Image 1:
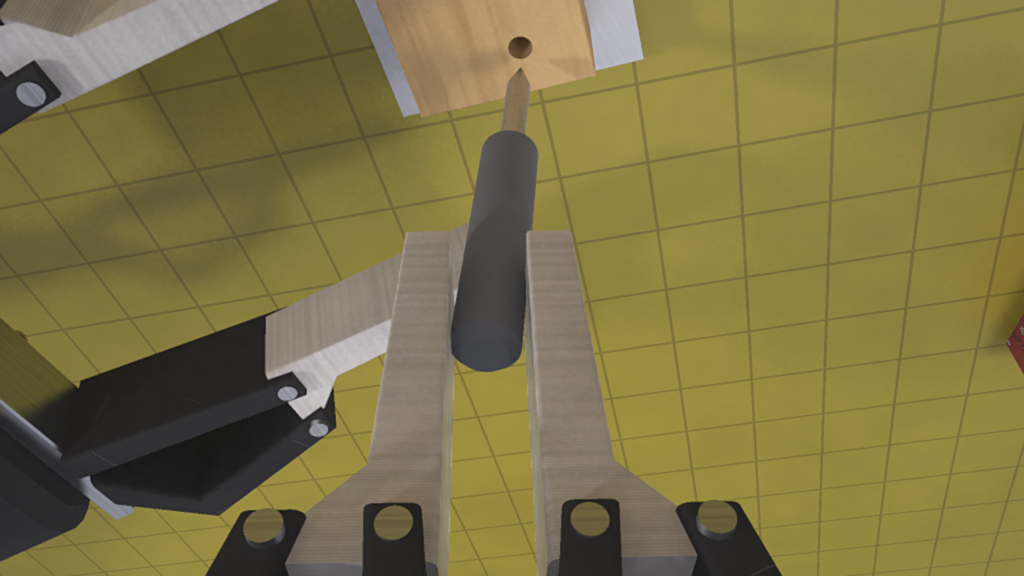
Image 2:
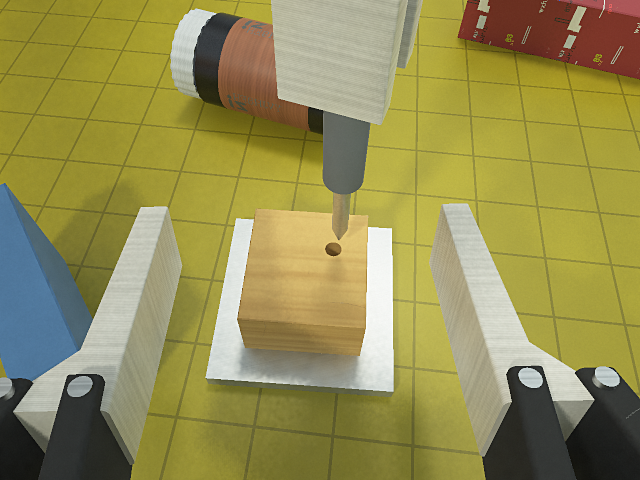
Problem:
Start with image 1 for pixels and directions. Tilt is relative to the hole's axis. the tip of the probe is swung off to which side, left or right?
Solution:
right
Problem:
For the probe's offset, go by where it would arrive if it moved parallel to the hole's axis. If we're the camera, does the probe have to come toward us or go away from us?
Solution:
toward us
